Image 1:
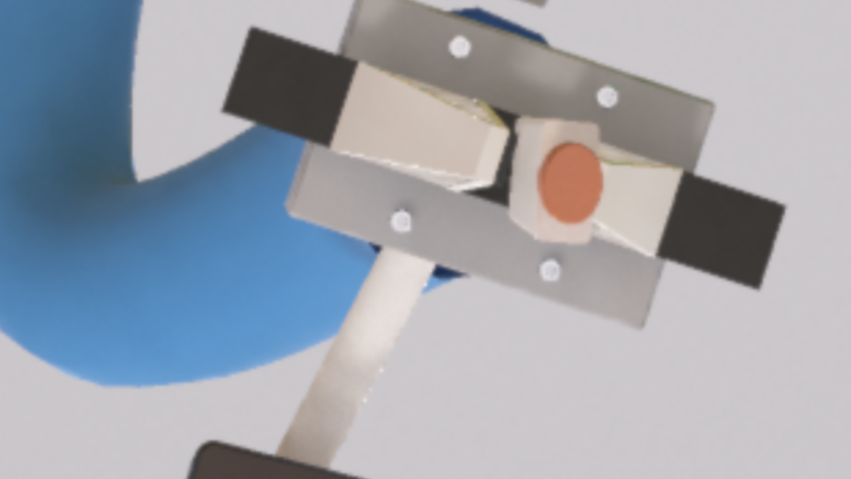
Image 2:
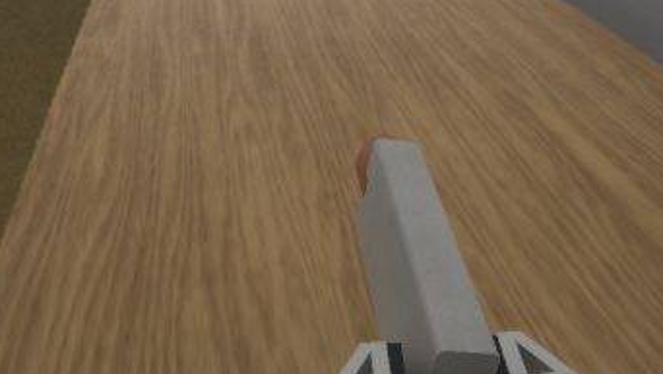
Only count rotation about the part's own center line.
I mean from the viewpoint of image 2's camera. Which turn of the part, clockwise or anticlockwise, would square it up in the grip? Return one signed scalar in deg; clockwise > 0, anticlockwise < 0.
-14
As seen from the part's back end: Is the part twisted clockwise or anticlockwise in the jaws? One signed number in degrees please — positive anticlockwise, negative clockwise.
-14
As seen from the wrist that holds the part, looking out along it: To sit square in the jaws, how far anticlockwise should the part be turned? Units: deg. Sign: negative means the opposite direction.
14
